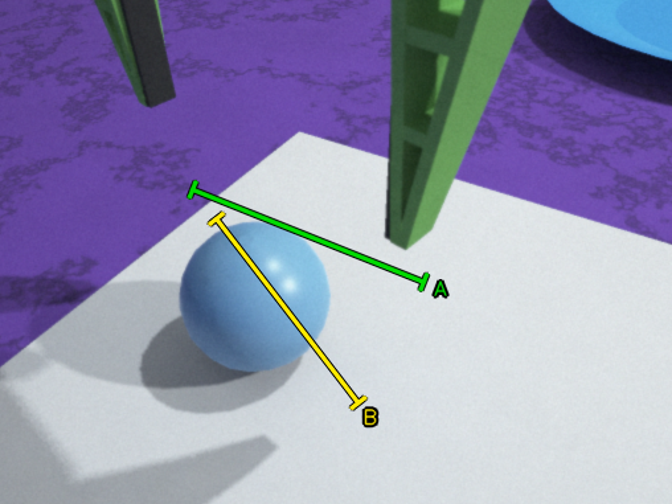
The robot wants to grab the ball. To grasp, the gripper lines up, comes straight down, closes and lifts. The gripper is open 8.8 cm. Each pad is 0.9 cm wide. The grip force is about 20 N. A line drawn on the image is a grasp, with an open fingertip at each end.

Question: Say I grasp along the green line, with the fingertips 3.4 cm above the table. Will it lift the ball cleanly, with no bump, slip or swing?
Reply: No
